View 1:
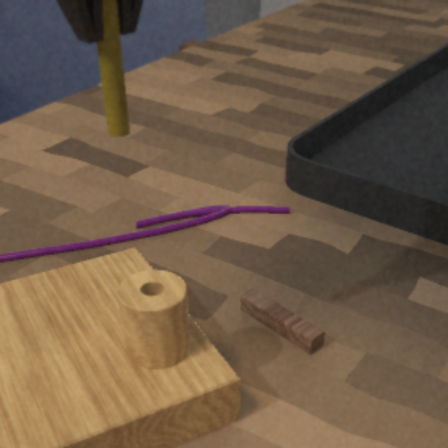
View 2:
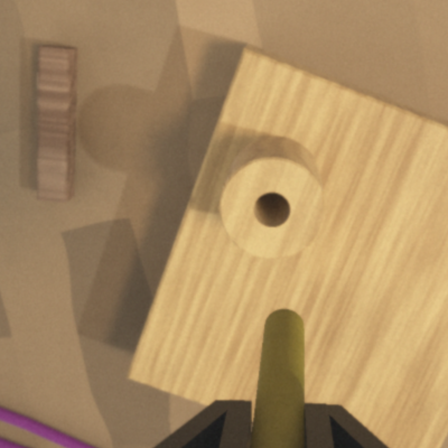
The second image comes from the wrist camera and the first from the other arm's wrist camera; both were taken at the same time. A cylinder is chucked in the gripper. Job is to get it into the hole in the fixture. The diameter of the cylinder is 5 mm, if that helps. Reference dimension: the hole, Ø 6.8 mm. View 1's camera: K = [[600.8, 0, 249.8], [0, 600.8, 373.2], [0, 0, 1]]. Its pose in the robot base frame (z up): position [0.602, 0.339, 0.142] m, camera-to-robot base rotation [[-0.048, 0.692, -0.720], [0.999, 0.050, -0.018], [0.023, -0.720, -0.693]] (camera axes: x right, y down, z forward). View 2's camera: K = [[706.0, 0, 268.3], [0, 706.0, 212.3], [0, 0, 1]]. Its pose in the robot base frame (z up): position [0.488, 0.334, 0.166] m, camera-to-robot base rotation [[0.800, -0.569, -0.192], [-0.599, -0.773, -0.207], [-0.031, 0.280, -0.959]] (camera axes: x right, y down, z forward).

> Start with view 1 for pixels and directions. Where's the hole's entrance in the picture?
(152, 288)
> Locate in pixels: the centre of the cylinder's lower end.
(119, 132)
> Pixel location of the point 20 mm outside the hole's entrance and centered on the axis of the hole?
(145, 225)
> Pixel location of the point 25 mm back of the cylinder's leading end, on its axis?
(104, 8)
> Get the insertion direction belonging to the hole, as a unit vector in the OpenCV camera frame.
[-0.02, 0.72, 0.69]
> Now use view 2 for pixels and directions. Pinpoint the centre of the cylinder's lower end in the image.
(284, 327)
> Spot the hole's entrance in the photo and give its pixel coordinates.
(272, 209)
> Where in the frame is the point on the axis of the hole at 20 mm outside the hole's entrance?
(268, 245)
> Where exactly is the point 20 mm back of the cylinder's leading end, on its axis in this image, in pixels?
(279, 416)
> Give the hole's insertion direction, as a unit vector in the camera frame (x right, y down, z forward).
[0.03, -0.28, 0.96]
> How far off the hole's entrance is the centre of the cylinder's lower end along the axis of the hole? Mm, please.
44.4 mm
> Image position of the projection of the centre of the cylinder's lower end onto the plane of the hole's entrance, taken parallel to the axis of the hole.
(286, 222)
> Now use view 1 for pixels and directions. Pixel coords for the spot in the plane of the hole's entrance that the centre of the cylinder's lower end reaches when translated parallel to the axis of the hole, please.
(139, 289)
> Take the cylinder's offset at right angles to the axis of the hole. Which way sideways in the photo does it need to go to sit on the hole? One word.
right
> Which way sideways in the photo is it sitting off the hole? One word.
left
